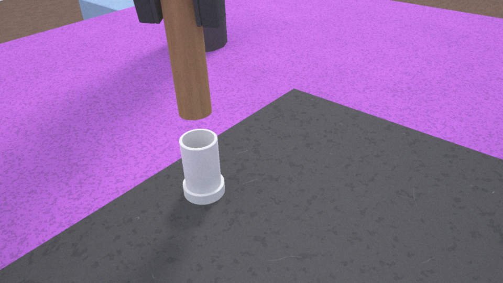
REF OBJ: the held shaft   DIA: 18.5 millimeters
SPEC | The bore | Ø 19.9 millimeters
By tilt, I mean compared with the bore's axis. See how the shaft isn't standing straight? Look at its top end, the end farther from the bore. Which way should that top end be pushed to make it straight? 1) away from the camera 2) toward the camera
2
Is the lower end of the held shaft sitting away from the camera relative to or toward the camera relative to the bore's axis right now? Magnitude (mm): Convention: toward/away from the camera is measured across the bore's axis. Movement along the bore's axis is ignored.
Toward, 8.3 mm
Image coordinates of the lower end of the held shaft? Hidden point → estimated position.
[195, 112]
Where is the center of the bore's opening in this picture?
[198, 138]
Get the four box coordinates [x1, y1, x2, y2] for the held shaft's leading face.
[178, 104, 211, 120]
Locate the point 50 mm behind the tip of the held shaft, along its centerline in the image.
[183, 22]
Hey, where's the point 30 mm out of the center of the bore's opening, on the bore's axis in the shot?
[192, 94]
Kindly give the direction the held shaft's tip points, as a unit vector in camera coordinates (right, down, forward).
[0.05, 0.85, 0.53]
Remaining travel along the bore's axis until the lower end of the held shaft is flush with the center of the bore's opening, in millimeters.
23.3 mm
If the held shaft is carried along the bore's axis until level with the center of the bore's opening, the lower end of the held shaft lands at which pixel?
[199, 146]
